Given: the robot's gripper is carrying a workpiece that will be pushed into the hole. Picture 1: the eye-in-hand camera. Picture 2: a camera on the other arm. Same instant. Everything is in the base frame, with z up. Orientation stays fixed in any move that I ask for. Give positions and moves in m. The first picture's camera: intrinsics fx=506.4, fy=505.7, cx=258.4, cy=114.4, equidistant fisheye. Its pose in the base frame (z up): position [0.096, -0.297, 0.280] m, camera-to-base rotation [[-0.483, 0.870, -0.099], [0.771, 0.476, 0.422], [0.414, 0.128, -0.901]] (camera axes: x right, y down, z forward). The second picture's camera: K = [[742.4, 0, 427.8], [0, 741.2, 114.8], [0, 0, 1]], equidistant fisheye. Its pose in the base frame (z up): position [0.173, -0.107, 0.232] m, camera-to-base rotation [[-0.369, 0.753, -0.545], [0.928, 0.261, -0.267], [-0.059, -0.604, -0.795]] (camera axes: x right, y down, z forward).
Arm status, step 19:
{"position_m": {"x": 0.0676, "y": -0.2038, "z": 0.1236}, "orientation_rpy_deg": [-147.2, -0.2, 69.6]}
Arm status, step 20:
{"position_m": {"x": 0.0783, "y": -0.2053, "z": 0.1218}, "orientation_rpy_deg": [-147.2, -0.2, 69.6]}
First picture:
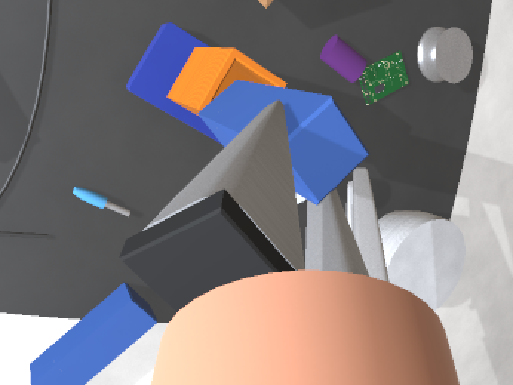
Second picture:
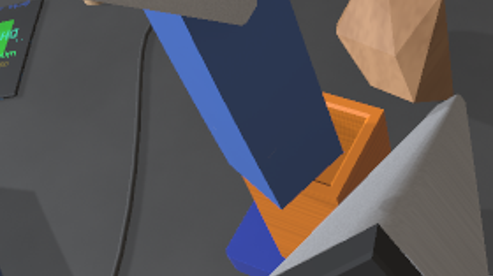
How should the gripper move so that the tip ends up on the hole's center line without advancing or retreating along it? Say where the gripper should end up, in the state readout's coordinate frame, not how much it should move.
{"x": 0.0663, "y": -0.2036, "z": 0.1218}
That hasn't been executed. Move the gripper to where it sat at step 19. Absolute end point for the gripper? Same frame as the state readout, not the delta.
{"x": 0.0676, "y": -0.2038, "z": 0.1236}
